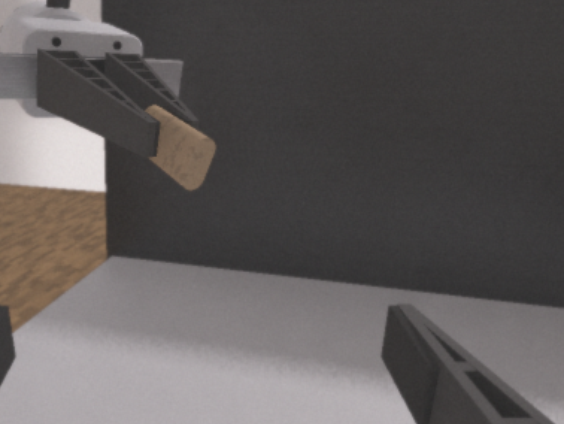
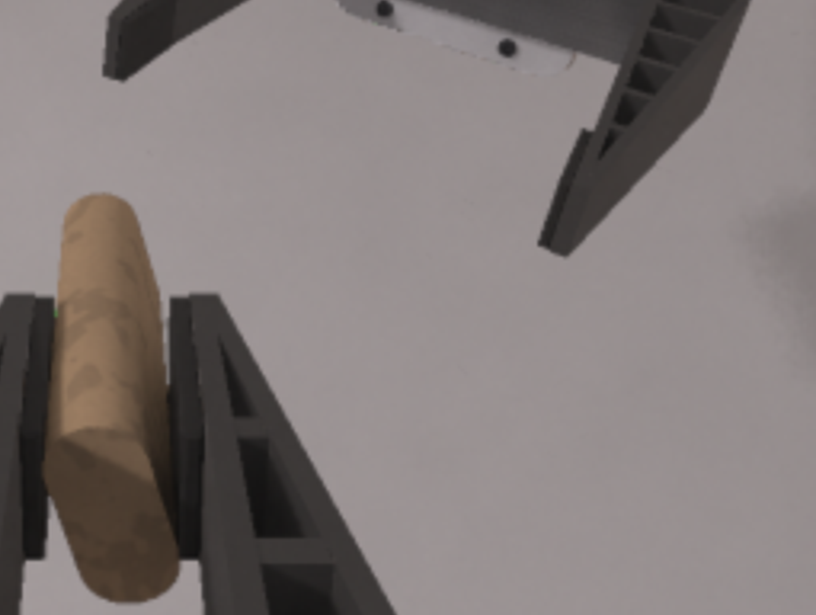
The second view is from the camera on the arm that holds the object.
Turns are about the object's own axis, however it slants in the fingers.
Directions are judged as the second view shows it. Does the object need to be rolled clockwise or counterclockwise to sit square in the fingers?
clockwise
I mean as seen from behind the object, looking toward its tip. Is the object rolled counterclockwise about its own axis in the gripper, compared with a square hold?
yes
